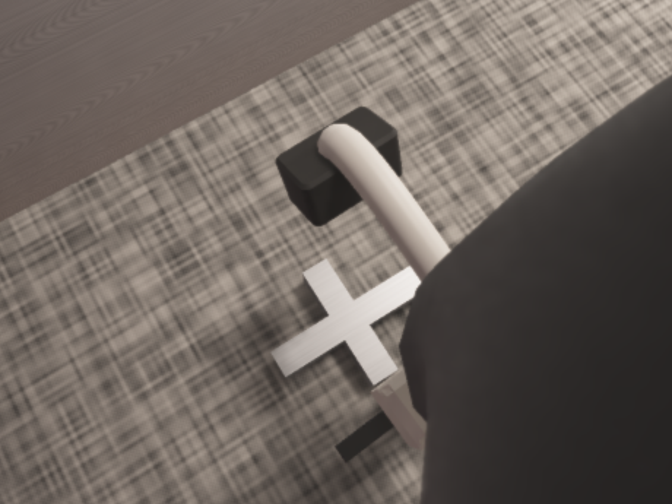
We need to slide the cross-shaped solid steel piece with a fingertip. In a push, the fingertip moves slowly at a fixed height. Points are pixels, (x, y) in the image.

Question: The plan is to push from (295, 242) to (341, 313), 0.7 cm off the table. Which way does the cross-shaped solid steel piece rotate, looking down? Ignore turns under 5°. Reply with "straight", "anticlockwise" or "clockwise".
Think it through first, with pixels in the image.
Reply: In the image, it goes mostly down.
The center of mass is at (348, 323).
The push's line passes through the center of mass.
Pushing down, through the center of mass, slides it with almost no turn.
Answer: straight
